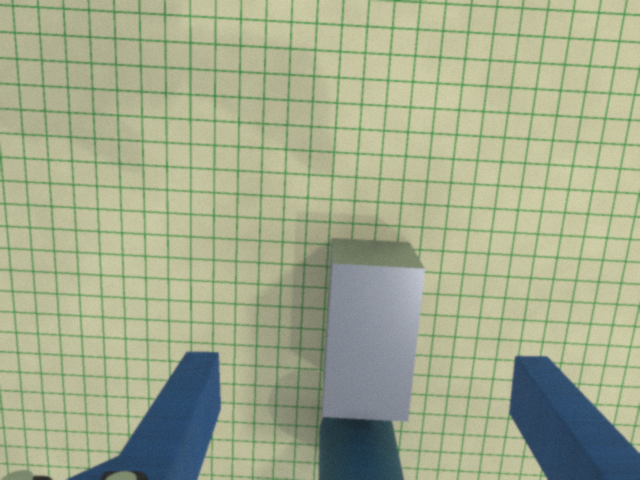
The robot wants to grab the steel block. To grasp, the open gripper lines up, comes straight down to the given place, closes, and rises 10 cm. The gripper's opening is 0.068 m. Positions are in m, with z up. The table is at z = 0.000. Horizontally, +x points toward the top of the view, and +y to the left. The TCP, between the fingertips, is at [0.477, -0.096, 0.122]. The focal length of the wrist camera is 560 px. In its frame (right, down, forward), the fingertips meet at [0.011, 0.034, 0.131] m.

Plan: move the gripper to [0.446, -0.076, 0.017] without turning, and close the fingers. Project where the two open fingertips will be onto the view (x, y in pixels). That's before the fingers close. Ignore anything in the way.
[221, 324] and [379, 326]

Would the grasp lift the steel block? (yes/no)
no

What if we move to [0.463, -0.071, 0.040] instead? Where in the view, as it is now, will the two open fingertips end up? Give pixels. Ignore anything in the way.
[196, 306] and [373, 308]

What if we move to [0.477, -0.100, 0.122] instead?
[236, 378] and [528, 382]

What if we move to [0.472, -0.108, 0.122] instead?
[272, 400] and [562, 403]

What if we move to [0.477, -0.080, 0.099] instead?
[176, 338] and [424, 341]

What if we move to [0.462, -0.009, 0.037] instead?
[38, 305] and [212, 308]

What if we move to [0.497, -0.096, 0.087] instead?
[239, 256] and [478, 258]
